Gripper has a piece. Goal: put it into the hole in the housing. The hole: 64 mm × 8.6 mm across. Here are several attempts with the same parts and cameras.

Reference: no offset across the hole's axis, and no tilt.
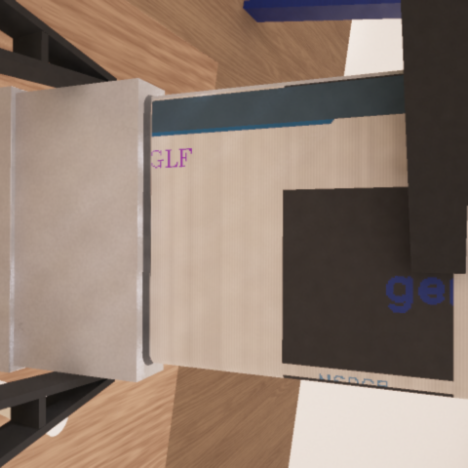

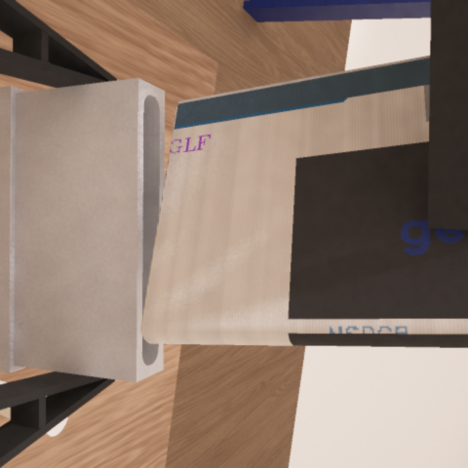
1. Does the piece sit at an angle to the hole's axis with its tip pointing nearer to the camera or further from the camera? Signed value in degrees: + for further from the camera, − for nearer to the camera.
-0.1
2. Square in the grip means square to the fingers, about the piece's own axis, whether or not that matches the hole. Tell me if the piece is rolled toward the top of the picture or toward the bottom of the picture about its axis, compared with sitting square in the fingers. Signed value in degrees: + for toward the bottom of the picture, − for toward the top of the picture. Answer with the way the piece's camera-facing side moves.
-30.6
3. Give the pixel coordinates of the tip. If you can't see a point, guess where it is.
(165, 213)
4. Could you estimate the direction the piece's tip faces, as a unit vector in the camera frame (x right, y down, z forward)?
[-0.89, 0.07, 0.44]
